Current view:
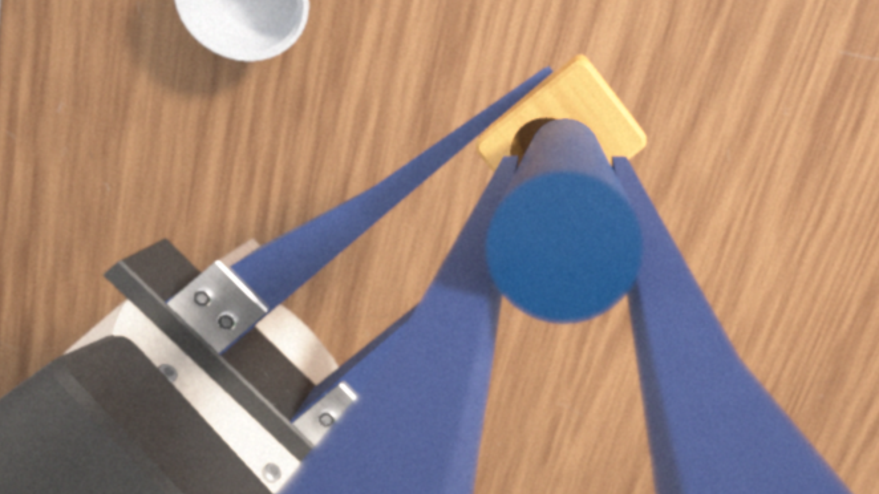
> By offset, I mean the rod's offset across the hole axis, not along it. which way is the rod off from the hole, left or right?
right

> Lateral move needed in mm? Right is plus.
-4.1 mm

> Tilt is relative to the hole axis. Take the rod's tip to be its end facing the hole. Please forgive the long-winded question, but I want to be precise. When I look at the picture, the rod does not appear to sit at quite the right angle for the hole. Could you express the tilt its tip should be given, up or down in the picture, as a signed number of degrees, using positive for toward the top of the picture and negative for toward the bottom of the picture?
+3°
